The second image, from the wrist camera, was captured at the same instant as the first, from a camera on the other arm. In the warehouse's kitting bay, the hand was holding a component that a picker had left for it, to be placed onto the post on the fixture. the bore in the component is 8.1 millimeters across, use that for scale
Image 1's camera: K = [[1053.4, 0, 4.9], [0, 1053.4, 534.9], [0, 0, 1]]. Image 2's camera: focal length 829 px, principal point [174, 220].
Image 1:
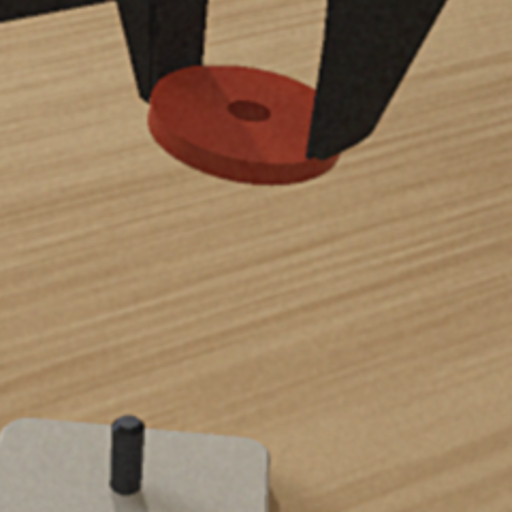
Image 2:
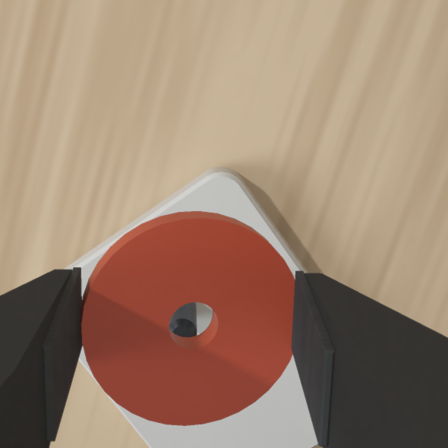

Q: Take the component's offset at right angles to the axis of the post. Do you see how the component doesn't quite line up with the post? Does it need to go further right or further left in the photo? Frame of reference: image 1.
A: It needs to go further left.
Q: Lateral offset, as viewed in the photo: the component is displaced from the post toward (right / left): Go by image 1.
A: Right
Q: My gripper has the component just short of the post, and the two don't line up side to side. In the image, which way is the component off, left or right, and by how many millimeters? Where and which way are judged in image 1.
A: Right, 17.6 mm
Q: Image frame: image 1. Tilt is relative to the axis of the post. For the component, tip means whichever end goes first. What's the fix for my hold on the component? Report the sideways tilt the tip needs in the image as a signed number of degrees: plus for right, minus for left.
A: 8°
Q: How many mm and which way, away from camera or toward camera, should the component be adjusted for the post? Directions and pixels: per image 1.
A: 20.2 mm toward the camera.
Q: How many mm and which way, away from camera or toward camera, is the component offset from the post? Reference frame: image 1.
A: 20.2 mm away from the camera.
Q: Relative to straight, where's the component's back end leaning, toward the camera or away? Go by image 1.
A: It's leaning toward the camera.
